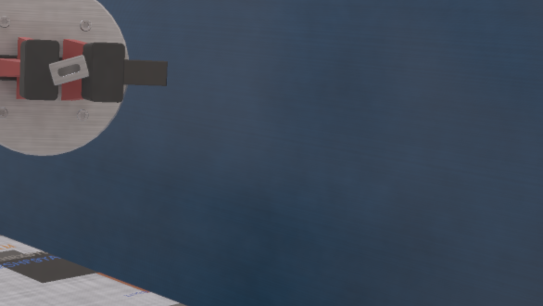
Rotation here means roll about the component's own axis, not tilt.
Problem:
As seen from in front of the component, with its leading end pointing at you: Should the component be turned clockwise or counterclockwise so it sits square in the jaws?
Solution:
Clockwise
